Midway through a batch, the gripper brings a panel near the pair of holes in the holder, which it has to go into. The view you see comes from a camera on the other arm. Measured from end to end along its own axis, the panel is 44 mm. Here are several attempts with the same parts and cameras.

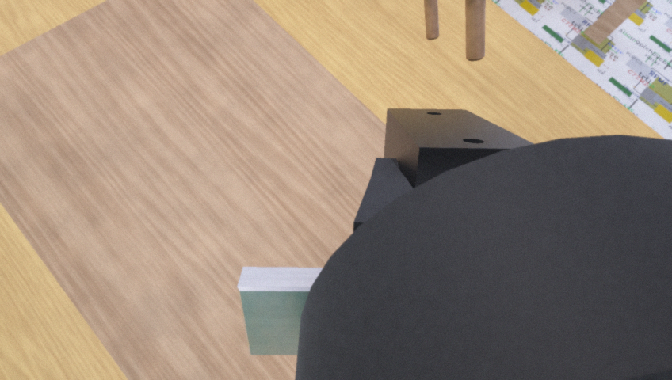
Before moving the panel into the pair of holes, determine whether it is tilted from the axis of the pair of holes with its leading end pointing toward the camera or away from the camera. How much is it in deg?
Away, 11°
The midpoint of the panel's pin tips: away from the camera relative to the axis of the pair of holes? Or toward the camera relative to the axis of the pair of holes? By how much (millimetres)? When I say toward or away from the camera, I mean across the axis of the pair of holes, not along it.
Away, 1.7 mm
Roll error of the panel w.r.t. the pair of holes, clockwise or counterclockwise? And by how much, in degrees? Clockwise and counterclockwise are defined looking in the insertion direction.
Counterclockwise, 1°
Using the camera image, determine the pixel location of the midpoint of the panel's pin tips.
(450, 47)
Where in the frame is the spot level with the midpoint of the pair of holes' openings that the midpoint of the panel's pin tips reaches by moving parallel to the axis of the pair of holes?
(441, 123)

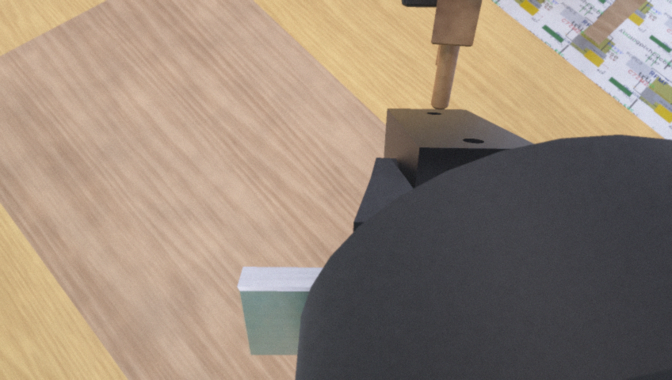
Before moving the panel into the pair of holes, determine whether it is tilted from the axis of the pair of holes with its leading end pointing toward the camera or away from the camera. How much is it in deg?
Away, 11°
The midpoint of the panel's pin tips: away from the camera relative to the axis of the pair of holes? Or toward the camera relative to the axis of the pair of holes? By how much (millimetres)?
Toward, 1.3 mm
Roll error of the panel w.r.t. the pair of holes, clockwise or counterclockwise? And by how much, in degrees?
Clockwise, 15°
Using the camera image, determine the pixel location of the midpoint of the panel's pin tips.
(440, 83)
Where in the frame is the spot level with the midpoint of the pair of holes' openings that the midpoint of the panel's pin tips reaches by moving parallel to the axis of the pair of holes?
(435, 124)

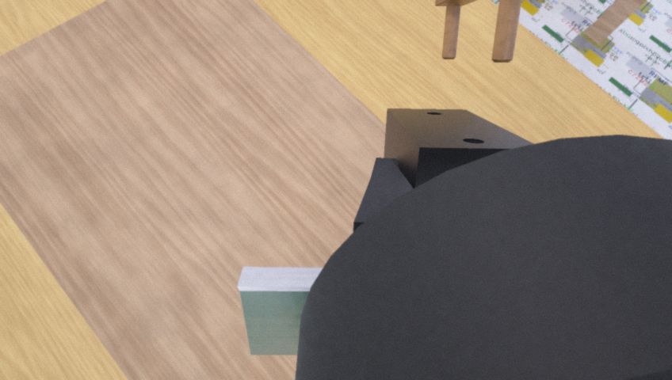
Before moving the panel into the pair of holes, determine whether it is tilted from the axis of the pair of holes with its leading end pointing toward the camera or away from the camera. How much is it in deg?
Toward, 1°
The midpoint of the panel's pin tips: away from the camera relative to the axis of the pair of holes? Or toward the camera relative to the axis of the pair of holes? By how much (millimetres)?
Toward, 6.5 mm
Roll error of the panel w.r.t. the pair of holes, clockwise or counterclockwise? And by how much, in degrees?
0°
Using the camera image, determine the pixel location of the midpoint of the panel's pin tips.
(470, 60)
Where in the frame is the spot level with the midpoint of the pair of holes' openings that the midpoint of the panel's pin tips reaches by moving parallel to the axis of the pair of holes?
(460, 130)

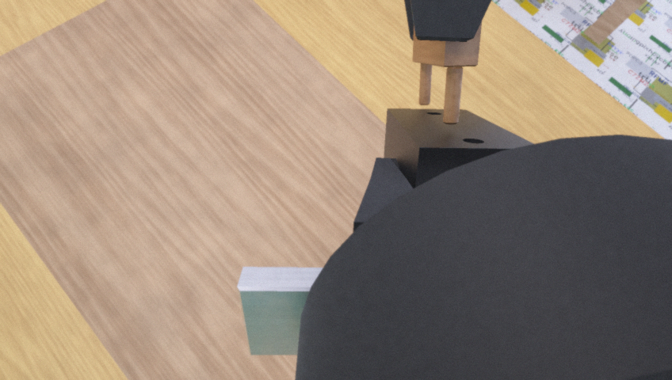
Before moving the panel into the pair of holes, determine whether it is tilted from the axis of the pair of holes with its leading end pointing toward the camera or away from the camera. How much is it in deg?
0°
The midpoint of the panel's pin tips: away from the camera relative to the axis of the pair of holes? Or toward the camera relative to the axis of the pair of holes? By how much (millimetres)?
Away, 12.4 mm
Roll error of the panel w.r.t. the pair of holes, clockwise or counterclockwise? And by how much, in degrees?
Clockwise, 2°
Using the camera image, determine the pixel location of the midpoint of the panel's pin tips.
(435, 112)
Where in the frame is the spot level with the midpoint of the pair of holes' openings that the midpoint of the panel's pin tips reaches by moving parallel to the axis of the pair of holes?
(435, 116)

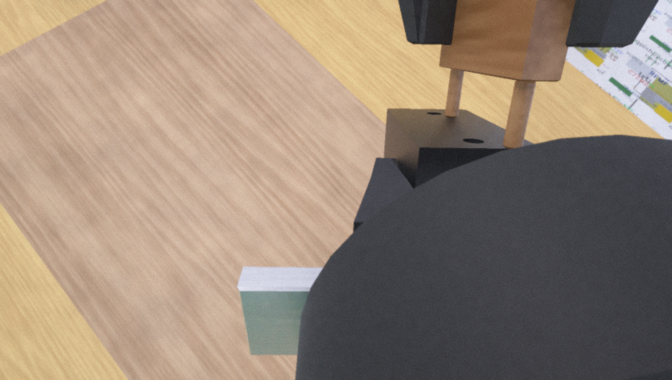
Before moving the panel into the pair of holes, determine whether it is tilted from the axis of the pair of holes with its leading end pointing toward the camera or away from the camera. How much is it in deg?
0°
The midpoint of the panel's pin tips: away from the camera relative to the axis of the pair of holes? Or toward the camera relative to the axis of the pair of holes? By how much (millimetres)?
Toward, 4.8 mm
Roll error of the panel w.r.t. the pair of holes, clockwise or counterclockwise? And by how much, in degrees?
Counterclockwise, 4°
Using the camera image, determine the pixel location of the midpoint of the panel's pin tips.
(476, 129)
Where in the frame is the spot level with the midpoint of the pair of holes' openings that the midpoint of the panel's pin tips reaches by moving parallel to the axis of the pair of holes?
(476, 130)

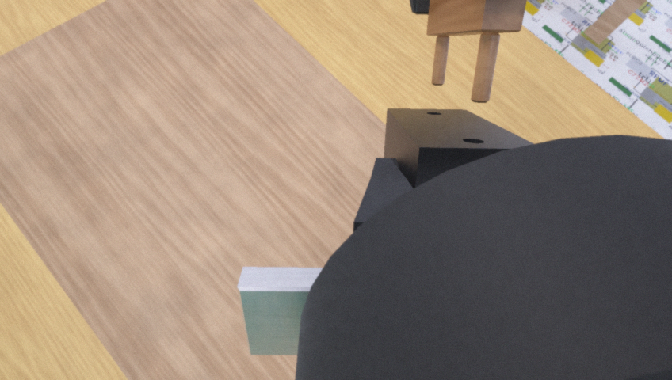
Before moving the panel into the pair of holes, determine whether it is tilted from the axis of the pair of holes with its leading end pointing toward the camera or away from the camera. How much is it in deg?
0°
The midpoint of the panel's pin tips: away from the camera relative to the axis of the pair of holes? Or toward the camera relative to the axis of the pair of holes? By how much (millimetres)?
0.0 mm
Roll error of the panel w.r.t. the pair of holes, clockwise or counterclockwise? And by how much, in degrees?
0°
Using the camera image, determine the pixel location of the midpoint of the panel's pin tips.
(455, 92)
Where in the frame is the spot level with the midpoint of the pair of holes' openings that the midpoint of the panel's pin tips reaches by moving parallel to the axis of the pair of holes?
(450, 124)

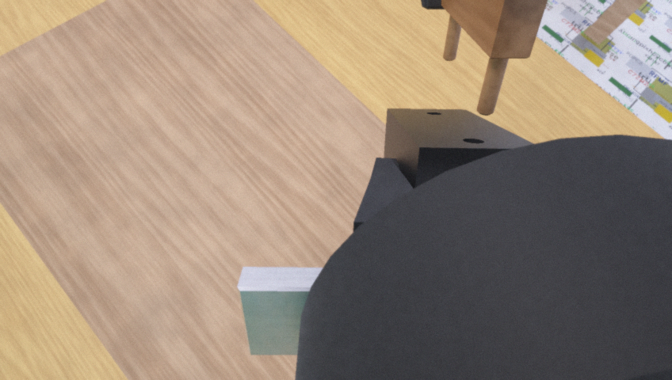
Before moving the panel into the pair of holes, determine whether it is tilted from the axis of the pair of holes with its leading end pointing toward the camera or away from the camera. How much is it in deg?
Away, 17°
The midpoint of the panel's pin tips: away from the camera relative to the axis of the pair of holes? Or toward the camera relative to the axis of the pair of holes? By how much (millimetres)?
Away, 3.9 mm
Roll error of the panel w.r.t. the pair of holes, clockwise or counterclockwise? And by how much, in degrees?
Clockwise, 1°
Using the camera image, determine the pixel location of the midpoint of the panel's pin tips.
(464, 82)
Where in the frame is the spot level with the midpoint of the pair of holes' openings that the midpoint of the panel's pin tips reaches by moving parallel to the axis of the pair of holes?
(458, 123)

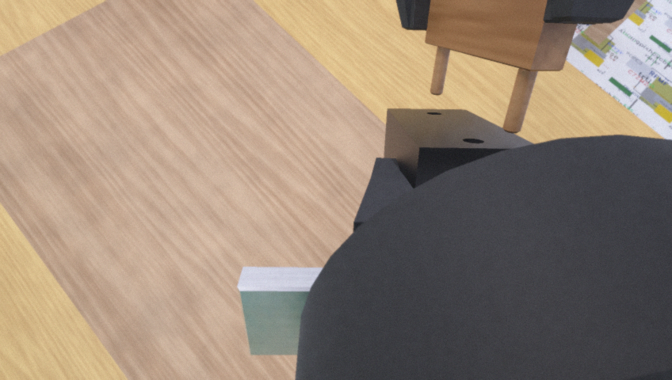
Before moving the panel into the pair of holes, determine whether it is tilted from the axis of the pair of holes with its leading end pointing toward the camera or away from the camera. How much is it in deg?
Away, 5°
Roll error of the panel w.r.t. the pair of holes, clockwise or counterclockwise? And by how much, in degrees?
Counterclockwise, 15°
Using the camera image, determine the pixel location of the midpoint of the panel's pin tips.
(467, 109)
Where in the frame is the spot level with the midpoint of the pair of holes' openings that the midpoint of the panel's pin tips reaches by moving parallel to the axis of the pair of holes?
(465, 125)
